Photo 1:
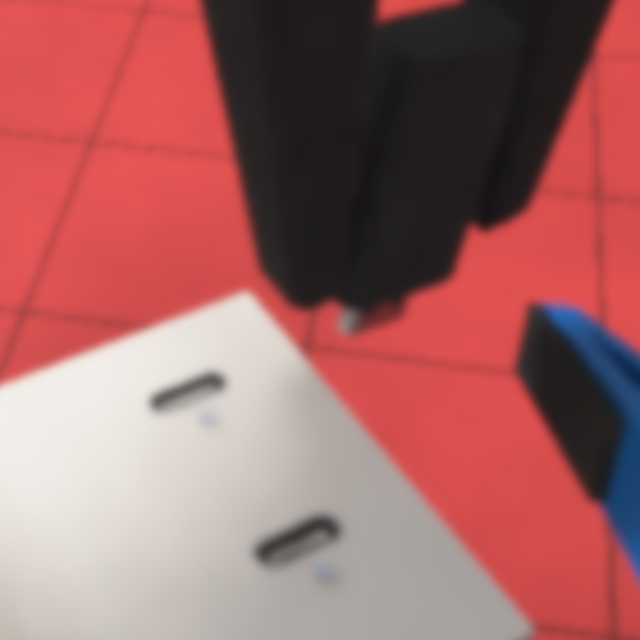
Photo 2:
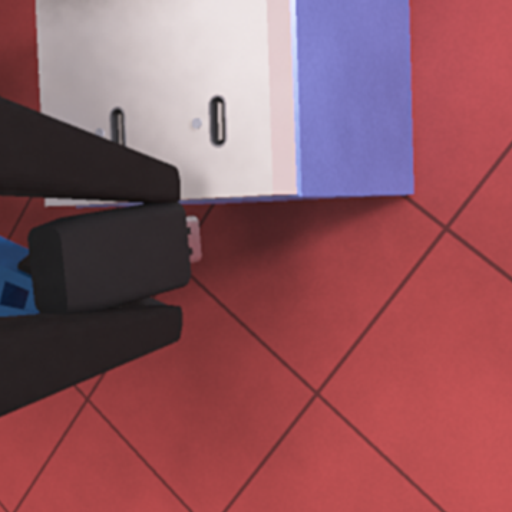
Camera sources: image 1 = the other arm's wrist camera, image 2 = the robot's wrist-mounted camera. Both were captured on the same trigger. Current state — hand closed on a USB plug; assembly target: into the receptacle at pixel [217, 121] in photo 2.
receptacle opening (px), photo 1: [187, 392]
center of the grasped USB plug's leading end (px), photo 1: [371, 321]
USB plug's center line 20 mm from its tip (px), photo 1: [409, 180]
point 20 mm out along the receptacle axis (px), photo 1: [184, 252]
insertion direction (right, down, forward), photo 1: [-0.01, 0.72, 0.70]
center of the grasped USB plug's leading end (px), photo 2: [195, 238]
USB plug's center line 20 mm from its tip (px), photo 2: [124, 254]
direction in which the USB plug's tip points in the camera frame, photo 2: [0.62, -0.15, 0.77]
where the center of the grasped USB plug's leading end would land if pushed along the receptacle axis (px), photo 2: [205, 237]
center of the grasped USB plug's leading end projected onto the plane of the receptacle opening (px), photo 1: [368, 345]
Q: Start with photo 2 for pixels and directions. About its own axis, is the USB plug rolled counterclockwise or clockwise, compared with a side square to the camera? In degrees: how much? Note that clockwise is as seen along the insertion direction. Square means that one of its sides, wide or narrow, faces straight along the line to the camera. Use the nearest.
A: clockwise, 10°
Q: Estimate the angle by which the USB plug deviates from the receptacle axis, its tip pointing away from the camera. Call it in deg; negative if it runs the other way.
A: -4
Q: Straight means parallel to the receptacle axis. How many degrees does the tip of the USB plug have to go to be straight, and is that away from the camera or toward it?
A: 4°, away from the camera
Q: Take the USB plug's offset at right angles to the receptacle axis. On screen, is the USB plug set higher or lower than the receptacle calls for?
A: lower
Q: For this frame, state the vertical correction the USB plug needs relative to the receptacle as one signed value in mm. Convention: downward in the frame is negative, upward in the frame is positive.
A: +21 mm
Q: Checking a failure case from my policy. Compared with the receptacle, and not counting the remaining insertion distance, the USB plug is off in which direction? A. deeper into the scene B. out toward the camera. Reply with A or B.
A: A
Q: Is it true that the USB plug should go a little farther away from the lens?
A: No
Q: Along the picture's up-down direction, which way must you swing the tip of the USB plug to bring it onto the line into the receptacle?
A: Downward
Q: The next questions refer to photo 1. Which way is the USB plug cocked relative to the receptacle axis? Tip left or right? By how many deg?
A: left, 6°
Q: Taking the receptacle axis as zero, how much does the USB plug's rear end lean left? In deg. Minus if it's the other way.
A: -6
